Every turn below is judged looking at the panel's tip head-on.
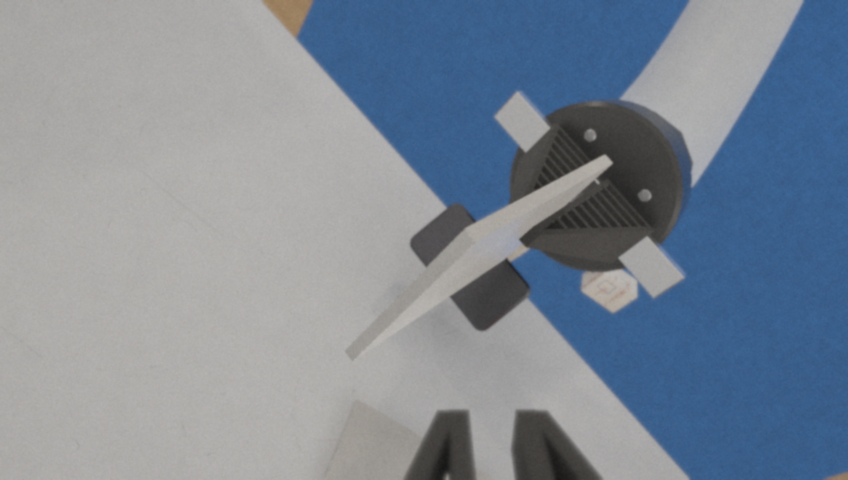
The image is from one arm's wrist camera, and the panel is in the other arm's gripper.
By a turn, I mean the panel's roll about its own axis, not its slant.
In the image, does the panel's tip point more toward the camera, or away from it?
Toward
